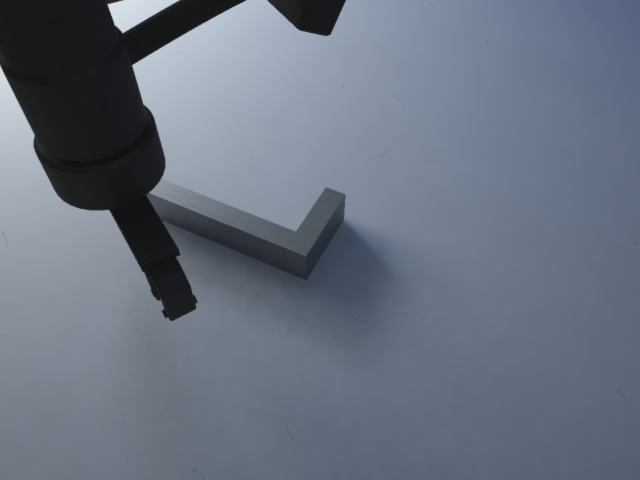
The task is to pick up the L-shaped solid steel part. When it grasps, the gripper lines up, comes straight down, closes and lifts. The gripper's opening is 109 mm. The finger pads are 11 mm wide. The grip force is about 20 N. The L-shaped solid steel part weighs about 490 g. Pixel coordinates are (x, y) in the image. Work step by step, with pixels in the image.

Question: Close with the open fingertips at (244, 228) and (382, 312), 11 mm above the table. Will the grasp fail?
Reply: Way in: a finger hits the L-shaped solid steel part at (235, 218).
Answer: Yes
